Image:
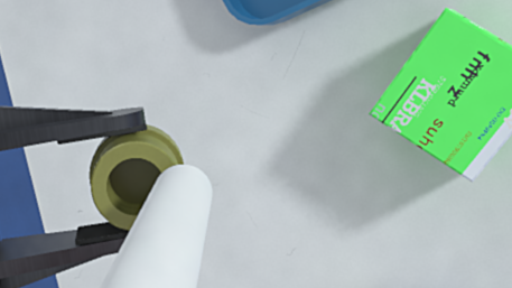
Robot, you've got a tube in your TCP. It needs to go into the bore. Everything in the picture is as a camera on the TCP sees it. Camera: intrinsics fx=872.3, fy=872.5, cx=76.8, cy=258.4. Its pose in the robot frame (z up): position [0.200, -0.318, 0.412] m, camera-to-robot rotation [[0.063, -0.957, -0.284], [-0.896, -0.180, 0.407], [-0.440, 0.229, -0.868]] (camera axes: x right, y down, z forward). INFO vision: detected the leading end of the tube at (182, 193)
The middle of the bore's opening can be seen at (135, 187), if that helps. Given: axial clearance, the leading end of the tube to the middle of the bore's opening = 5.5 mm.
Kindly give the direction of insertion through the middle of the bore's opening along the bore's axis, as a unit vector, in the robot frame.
[-0.01, 0.36, -0.93]
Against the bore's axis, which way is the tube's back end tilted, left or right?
left
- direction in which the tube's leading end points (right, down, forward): [0.18, -0.26, 0.95]
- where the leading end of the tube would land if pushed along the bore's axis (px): (182, 189)
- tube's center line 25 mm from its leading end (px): (175, 215)
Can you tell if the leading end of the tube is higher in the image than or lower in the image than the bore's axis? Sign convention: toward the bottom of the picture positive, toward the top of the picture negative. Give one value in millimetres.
+0.3
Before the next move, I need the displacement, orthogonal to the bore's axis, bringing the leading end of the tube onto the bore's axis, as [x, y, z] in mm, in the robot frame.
[-0.4, 10.6, 4.1]
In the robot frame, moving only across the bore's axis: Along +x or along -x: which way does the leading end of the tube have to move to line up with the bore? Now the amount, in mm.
-x, 0.4 mm
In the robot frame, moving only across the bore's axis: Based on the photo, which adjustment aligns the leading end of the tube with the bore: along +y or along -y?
+y
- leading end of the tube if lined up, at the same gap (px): (135, 191)
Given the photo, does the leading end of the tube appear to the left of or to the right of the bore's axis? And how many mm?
right, 11.4 mm
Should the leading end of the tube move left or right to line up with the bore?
left
